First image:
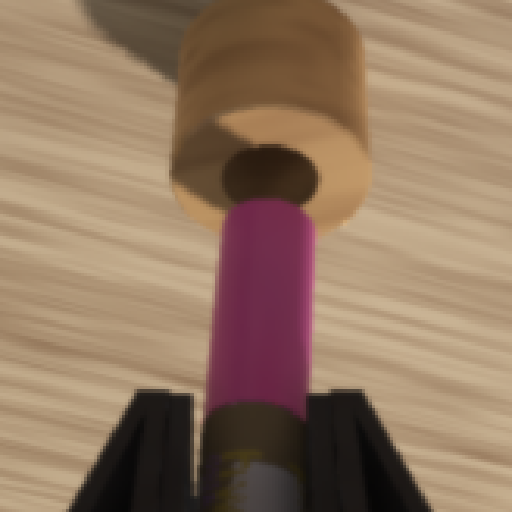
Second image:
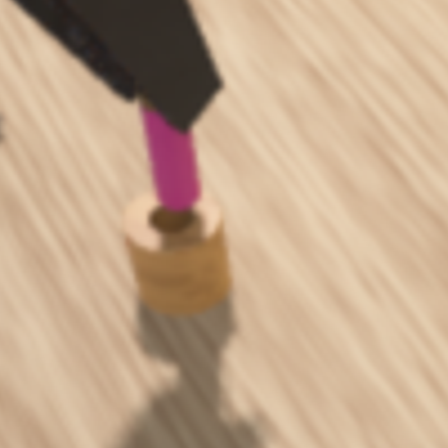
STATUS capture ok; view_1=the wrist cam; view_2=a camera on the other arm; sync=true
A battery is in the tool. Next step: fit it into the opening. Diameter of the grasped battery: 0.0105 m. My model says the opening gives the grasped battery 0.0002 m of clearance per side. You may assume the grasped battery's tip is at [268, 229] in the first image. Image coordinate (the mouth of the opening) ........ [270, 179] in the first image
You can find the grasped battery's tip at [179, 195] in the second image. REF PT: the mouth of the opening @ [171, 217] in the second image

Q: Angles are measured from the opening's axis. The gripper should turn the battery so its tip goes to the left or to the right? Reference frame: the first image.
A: So the tip goes to the left.

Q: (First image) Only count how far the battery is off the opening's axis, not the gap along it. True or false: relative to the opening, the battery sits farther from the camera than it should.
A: True

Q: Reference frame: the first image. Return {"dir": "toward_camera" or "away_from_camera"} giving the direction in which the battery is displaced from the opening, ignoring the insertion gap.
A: {"dir": "away_from_camera"}
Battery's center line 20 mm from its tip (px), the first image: [258, 381]
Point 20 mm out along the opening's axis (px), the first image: [266, 325]
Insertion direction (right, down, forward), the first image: [0.03, -0.61, 0.79]
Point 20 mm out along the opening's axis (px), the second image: [156, 144]
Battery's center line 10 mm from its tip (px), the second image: [173, 159]
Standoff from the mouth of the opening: 4.4 mm
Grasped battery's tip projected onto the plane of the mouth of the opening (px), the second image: [182, 210]
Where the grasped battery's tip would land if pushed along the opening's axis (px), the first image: [269, 199]

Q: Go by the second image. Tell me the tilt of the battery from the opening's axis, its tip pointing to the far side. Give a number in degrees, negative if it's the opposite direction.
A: +2

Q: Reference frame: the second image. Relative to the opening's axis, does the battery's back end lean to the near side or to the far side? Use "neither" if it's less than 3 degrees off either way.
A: neither
